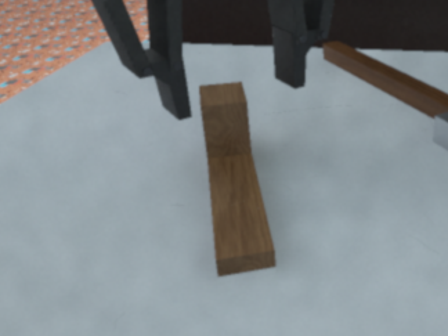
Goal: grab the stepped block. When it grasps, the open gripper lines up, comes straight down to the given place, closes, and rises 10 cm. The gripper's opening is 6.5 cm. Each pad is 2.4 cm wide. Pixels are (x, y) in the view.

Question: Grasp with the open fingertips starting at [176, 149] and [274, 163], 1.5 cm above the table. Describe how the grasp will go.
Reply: It slips out as the fingers close.
